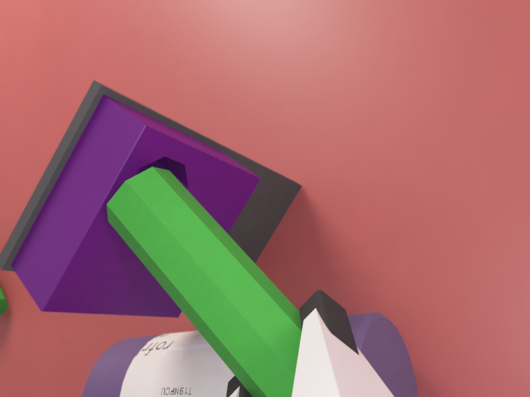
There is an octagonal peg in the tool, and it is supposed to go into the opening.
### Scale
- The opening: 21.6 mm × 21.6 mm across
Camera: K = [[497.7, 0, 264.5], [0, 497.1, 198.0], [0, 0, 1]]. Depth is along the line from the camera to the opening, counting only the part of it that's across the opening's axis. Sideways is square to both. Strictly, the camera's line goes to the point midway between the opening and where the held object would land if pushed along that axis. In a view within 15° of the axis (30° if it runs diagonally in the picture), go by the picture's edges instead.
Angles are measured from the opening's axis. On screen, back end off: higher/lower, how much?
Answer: Lower, 6°
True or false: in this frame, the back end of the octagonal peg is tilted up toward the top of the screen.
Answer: False
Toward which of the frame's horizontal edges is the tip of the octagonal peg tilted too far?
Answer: Toward the top edge
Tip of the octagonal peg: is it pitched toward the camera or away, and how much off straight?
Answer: Toward, 19°
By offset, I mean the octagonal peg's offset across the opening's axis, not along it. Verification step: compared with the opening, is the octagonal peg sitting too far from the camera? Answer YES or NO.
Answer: NO
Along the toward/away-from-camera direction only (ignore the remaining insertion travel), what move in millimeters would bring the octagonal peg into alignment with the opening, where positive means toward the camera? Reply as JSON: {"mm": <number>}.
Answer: {"mm": -9.1}
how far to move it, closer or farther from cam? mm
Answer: farther, 9.1 mm
